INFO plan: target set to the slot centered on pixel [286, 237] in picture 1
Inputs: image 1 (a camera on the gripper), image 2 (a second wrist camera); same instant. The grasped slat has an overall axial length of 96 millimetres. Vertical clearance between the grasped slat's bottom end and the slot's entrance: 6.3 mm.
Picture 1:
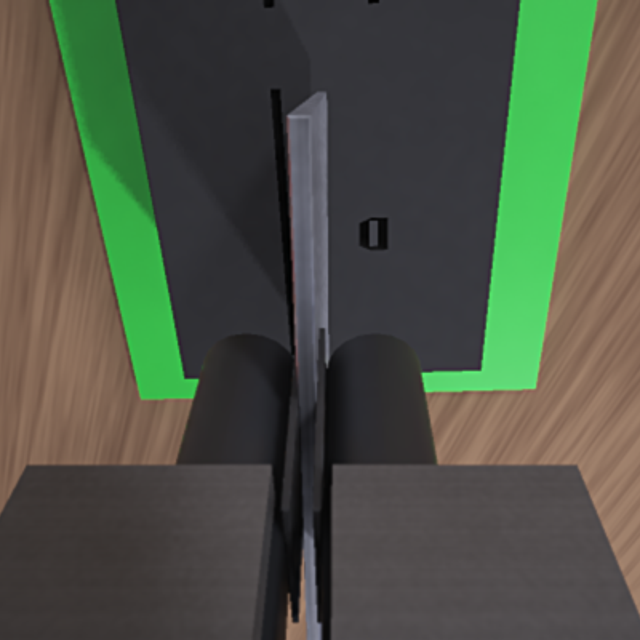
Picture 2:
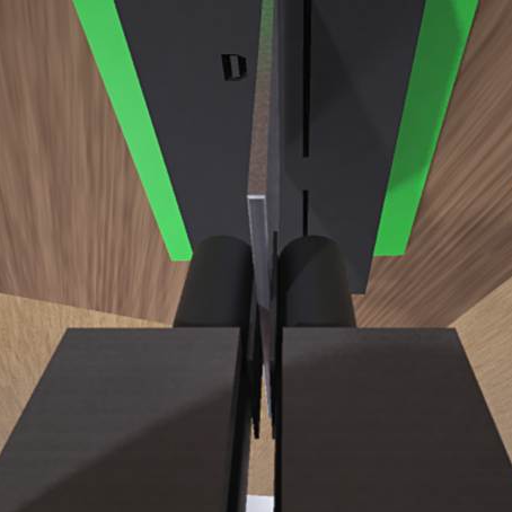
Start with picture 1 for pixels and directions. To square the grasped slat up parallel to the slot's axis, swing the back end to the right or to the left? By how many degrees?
0.2° left
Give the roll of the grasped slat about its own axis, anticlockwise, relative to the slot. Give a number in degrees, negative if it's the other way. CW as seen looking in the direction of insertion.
-1.8
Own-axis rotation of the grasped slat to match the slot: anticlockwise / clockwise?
anticlockwise
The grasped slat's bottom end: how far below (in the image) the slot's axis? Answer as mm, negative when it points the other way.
0.3
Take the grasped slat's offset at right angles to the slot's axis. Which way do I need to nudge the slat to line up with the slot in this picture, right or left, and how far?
Left, 10.0 mm
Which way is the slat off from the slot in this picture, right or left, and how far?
Right, 10.0 mm
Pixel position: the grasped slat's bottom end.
(323, 244)
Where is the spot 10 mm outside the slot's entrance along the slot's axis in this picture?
(283, 246)
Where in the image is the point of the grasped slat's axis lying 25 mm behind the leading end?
(321, 272)
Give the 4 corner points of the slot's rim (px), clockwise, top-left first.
(270, 91), (280, 90), (298, 353), (290, 354)
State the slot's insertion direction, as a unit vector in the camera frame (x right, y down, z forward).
[0.00, -0.52, 0.86]
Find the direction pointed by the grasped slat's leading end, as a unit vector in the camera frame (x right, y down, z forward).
[0.00, -0.52, 0.86]
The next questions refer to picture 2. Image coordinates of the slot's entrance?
(306, 65)
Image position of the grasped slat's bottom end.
(275, 74)
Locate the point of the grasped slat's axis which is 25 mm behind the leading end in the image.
(273, 119)
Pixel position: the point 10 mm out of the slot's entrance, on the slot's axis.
(307, 81)
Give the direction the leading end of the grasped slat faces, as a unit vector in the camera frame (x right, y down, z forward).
[0.00, -0.82, 0.58]
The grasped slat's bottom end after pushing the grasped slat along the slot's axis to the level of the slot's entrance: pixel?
(275, 64)
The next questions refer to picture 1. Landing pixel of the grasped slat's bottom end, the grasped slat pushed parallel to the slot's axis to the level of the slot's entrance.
(324, 238)
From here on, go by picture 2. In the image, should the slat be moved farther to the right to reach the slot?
Yes
